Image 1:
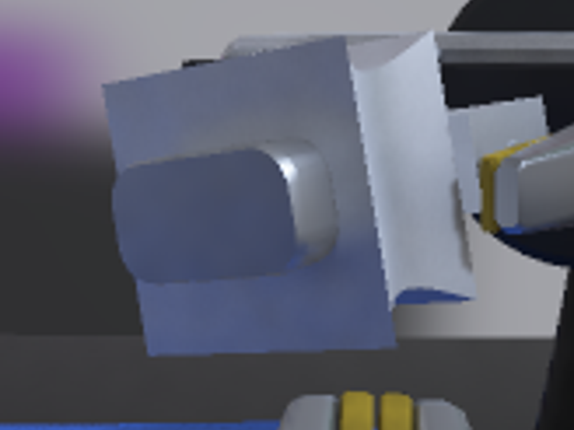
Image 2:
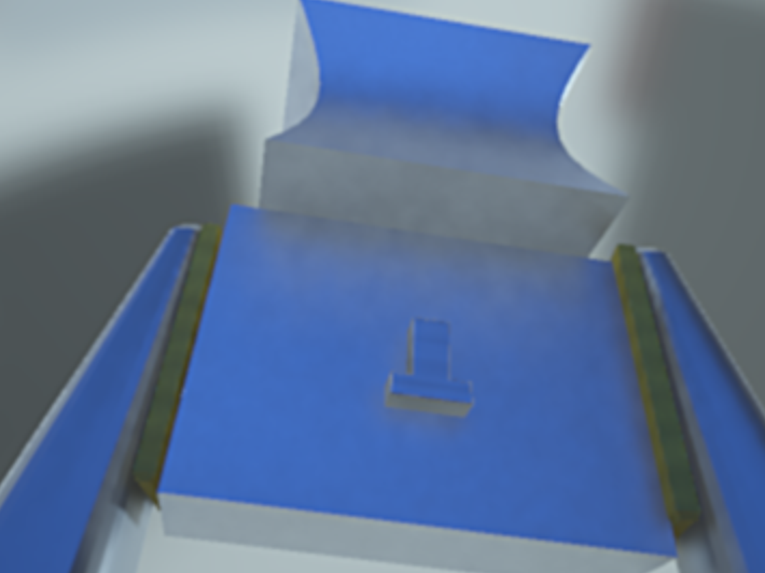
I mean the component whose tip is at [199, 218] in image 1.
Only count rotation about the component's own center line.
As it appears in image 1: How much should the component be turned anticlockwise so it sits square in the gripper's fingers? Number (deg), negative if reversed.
-10

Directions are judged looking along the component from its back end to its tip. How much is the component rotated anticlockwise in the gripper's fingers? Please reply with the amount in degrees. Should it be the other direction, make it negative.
-10

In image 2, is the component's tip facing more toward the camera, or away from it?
away

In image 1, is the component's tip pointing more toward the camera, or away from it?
toward

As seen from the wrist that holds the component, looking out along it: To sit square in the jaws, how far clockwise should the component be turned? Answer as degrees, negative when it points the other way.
-10
